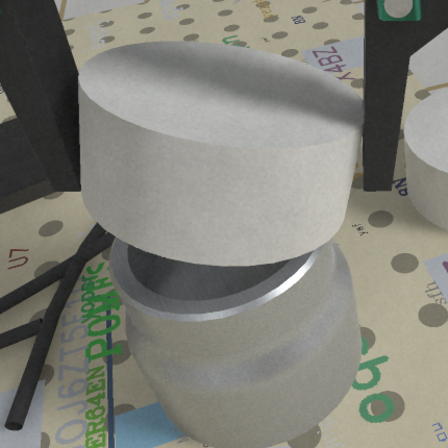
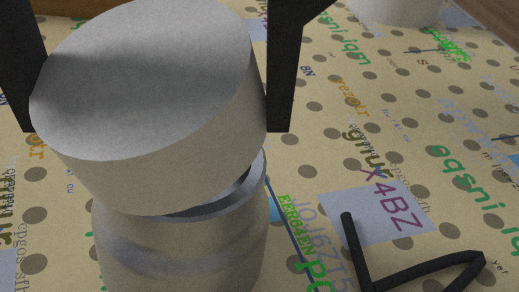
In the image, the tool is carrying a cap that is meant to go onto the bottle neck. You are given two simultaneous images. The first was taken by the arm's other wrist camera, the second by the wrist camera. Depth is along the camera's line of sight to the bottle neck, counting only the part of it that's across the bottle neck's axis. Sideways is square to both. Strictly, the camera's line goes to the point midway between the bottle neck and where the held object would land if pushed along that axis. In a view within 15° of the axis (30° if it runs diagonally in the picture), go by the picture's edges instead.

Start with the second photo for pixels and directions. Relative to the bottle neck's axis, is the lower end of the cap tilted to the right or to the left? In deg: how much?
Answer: 18° right

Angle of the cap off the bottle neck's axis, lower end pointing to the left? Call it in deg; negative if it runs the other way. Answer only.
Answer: -18

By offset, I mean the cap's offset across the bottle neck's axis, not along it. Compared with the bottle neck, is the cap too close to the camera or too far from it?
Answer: Too close

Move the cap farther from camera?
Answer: Yes

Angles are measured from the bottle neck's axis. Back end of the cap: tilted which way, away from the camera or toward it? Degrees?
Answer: Toward the camera, 10°

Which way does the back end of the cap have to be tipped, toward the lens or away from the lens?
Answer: Away from the lens

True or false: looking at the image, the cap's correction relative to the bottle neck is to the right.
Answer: True

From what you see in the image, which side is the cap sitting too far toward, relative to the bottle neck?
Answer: The left
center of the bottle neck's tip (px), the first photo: (218, 230)
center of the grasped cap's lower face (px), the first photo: (220, 191)
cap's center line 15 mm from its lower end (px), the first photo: (226, 128)
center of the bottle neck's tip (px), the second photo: (182, 154)
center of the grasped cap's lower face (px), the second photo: (171, 128)
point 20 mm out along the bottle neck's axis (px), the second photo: (182, 100)
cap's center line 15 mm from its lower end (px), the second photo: (152, 92)
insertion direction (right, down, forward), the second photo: [-0.10, 0.75, 0.65]
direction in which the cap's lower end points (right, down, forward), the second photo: [0.19, 0.59, 0.78]
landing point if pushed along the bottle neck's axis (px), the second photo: (172, 156)
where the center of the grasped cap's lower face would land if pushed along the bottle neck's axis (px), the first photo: (231, 226)

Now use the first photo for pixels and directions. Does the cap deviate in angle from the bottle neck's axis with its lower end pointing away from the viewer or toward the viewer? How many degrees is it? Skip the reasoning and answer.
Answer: 5° toward
